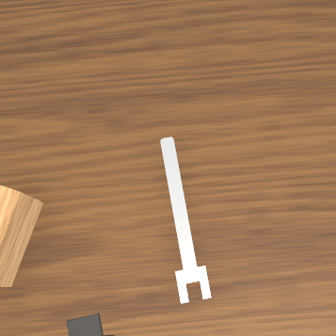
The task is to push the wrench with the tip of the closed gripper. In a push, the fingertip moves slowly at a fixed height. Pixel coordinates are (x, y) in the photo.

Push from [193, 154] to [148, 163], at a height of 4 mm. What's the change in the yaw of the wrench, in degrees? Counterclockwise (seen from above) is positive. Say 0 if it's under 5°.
18
